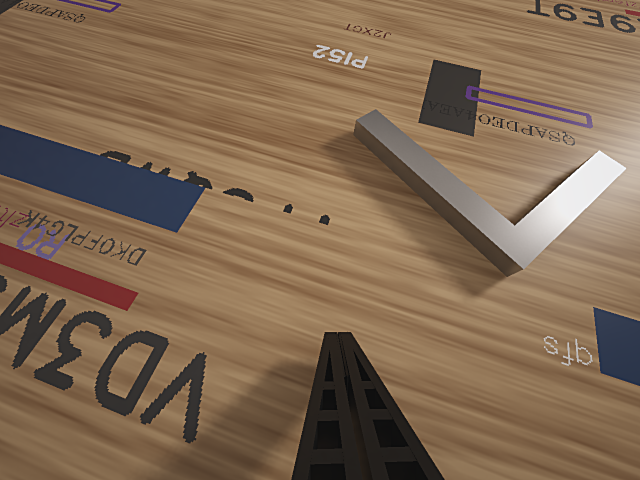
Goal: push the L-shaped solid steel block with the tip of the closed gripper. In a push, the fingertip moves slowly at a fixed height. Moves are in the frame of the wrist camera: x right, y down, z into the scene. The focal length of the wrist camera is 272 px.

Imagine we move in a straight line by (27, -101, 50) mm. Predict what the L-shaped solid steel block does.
It slides, and turns clockwise by about 15° (seen from above).

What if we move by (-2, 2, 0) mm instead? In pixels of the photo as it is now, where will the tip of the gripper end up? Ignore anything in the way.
(333, 351)
